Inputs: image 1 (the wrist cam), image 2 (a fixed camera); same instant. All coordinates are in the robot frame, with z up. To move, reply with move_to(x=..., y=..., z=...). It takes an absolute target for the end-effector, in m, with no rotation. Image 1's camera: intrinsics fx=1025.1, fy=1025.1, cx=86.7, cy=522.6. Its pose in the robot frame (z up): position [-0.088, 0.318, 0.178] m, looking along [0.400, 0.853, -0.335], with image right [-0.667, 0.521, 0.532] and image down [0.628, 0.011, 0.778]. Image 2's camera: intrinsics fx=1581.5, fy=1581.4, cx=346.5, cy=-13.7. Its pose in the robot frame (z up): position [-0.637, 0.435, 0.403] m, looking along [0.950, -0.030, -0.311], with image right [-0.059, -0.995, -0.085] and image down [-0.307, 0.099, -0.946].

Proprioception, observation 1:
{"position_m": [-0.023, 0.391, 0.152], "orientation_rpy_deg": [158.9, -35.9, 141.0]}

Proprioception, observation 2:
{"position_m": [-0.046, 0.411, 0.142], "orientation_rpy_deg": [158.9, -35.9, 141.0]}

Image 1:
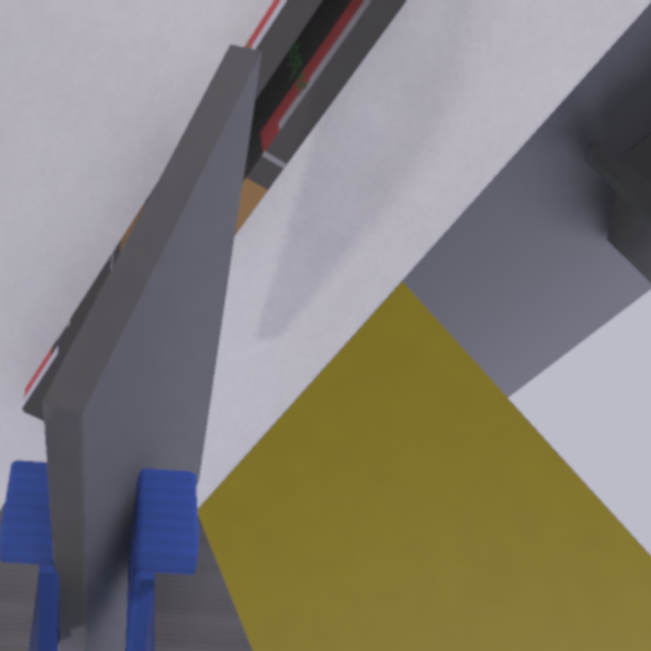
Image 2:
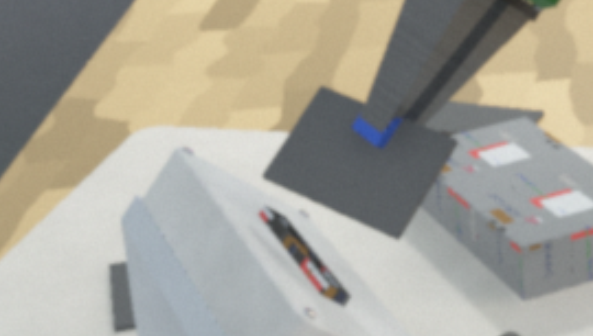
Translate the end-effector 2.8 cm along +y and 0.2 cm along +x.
move_to(x=-0.044, y=0.439, z=0.142)

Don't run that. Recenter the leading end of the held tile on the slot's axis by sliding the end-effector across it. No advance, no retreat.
move_to(x=-0.044, y=0.410, z=0.140)

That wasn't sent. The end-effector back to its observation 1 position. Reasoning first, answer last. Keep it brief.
Now at [-0.046, 0.411, 0.142]
Move by [0.023, -0.020, 0.010]
x: -0.046 + 0.023 = -0.023
y: 0.411 - 0.020 = 0.391
z: 0.142 + 0.010 = 0.152
So: move_to(x=-0.023, y=0.391, z=0.152)
